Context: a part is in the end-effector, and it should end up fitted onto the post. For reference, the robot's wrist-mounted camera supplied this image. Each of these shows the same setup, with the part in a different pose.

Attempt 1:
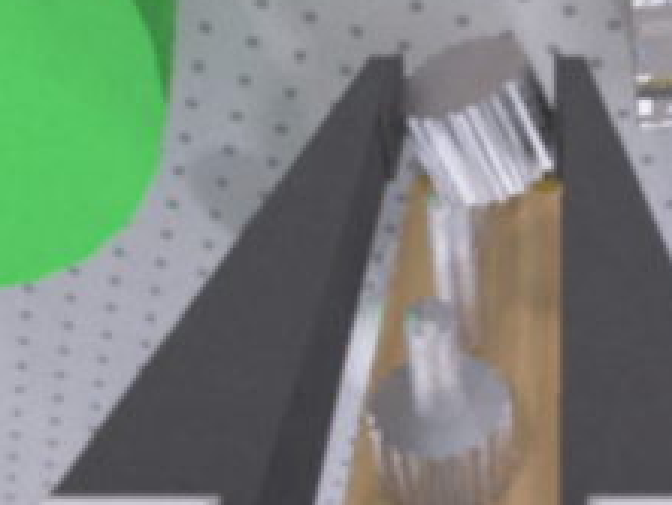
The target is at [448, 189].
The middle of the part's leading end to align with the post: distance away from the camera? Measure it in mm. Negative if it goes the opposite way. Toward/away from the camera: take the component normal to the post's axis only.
4.7
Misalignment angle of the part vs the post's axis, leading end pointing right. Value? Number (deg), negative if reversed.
20
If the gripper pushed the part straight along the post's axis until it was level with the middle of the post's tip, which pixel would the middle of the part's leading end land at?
[501, 201]

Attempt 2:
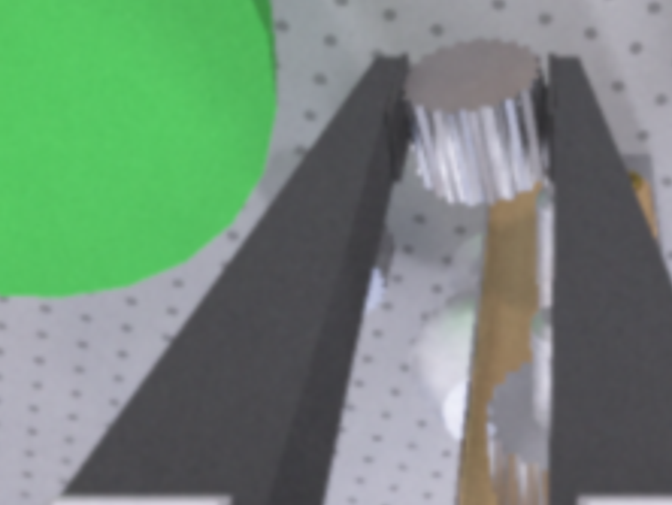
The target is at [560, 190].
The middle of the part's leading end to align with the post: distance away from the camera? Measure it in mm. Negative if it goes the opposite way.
-0.9
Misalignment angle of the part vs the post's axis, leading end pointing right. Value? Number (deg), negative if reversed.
7
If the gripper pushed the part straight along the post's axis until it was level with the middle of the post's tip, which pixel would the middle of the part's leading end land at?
[489, 190]

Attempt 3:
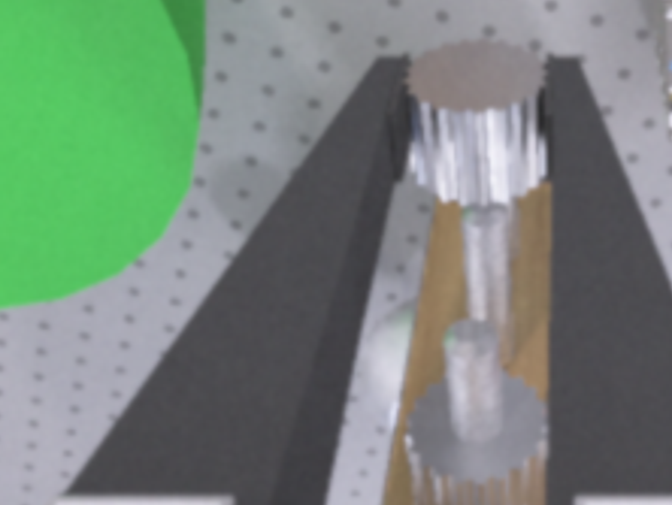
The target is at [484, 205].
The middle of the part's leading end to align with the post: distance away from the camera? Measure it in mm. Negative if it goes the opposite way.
0.0
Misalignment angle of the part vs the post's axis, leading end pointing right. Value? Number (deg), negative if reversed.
0
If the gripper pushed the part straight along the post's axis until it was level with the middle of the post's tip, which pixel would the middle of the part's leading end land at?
[484, 205]

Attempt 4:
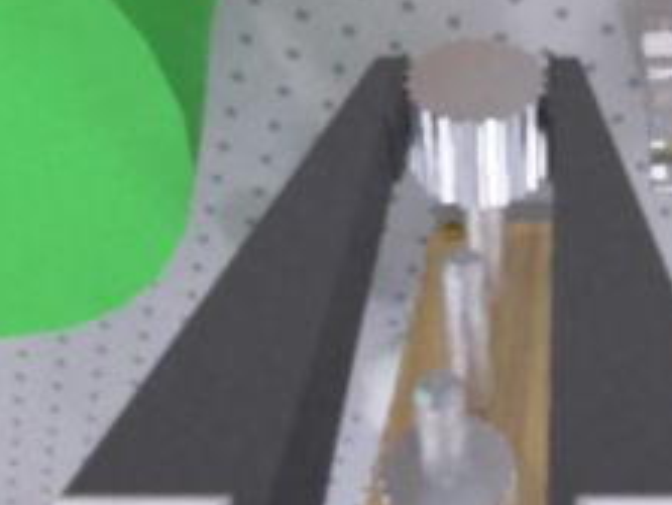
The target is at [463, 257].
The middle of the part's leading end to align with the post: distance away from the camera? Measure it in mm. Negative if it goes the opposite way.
0.6
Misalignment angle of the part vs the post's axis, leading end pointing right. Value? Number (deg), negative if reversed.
-1
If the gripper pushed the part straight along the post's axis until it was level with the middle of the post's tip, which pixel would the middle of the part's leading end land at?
[485, 257]

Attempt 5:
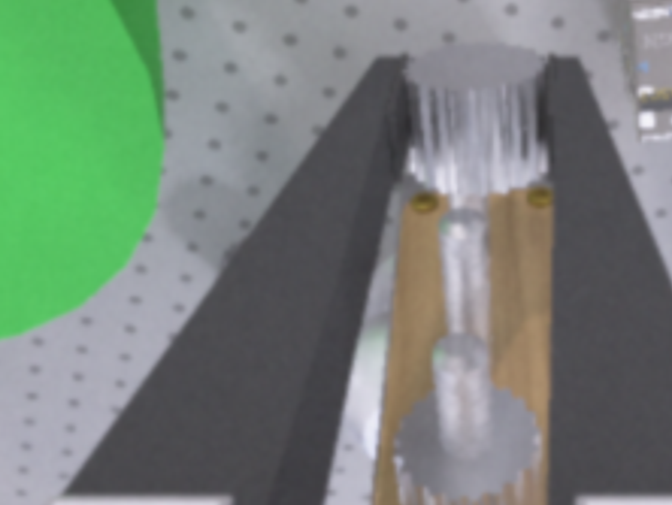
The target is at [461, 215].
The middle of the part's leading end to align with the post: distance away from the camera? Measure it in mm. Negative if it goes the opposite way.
-0.7
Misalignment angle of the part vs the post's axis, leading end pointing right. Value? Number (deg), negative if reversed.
0
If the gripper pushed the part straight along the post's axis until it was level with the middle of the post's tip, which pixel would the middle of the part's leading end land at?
[484, 211]

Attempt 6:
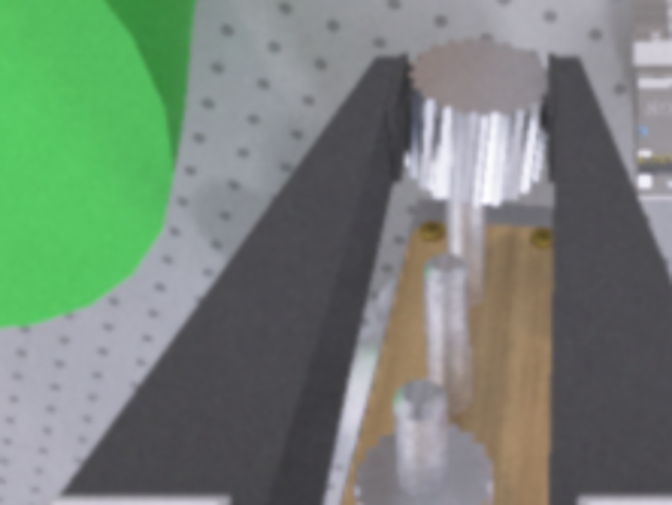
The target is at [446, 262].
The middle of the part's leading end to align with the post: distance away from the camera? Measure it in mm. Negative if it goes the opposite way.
-1.1
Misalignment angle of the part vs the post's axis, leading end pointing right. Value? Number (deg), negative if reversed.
-5
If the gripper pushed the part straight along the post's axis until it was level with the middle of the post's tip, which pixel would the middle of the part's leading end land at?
[474, 257]

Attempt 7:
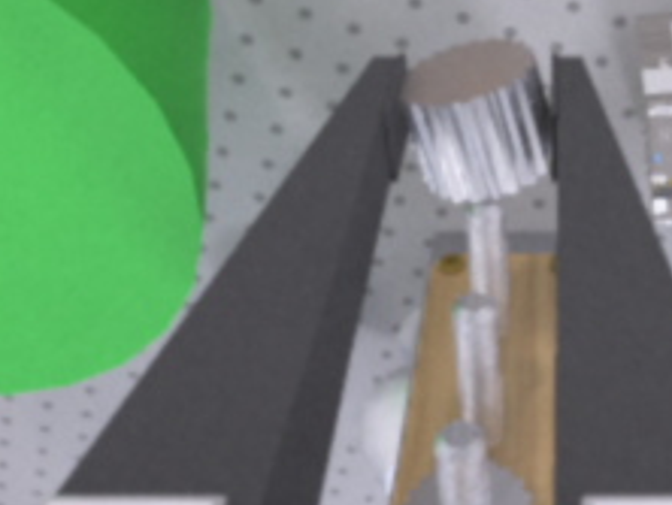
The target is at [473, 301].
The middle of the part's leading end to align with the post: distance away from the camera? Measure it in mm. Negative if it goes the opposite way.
-1.6
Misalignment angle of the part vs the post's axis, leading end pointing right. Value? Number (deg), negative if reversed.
12
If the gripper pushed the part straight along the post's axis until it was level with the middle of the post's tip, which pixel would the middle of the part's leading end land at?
[499, 293]

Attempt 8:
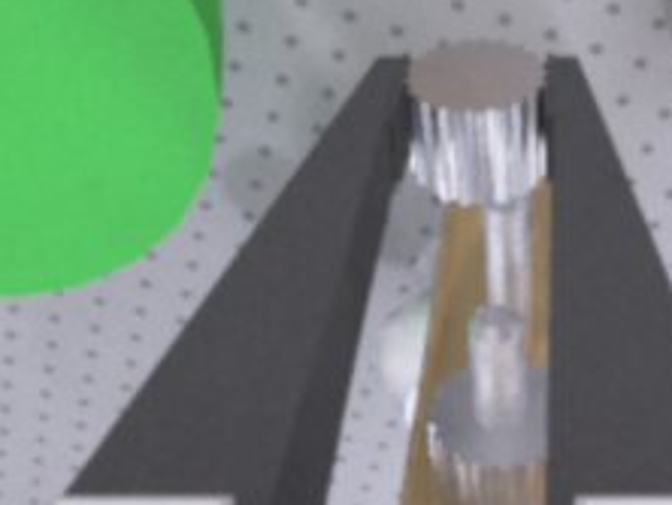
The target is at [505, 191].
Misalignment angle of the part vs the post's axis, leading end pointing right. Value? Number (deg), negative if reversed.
0
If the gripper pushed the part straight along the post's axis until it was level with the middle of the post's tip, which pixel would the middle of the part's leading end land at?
[483, 192]
